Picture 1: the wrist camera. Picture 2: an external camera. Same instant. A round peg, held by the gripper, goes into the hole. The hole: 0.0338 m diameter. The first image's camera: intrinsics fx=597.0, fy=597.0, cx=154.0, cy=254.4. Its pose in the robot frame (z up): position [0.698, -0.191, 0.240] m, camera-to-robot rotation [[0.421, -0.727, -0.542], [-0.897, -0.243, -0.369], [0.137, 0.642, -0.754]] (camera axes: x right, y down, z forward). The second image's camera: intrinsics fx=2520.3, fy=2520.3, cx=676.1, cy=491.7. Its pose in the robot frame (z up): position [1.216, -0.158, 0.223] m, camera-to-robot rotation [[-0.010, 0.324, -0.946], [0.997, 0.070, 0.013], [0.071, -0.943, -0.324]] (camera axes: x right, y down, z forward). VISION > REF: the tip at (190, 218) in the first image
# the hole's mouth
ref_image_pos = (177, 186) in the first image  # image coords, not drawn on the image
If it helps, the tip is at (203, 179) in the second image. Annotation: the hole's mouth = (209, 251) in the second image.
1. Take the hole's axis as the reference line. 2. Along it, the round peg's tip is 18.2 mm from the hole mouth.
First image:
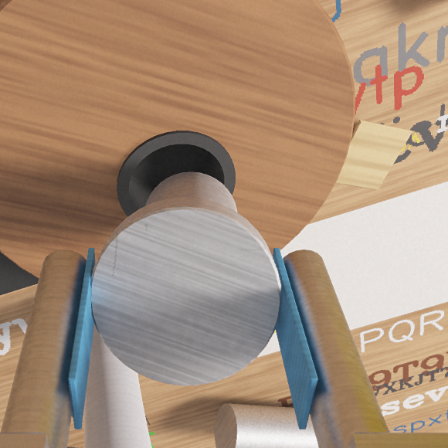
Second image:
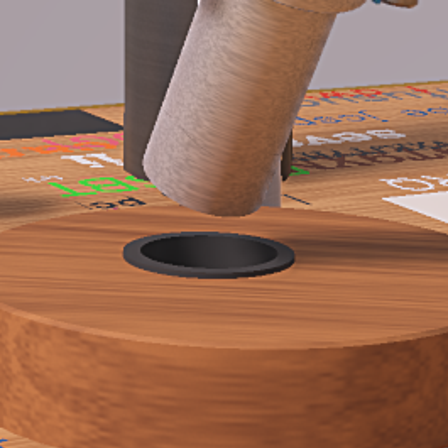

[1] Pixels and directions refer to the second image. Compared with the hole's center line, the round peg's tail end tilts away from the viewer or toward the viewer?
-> Toward

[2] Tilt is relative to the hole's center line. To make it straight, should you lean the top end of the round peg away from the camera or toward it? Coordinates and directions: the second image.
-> away

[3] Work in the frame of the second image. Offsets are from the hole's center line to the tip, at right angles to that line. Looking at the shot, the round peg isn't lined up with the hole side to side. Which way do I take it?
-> Right

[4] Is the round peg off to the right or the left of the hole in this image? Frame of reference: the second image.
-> The left

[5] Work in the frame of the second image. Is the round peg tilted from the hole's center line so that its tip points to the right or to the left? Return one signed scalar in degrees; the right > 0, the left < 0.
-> -17.0

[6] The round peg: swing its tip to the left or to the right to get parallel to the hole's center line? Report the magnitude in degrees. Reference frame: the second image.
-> Right, 17.0 degrees
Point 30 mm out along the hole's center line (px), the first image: (192, 240)
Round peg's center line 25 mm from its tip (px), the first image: (188, 239)
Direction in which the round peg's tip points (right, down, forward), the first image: [0.08, -0.30, 0.95]
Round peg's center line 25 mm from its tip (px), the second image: (235, 95)
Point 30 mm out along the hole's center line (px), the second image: (210, 132)
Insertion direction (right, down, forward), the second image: [-0.07, 0.94, 0.32]
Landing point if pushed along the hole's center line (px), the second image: (203, 251)
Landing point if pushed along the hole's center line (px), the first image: (181, 187)
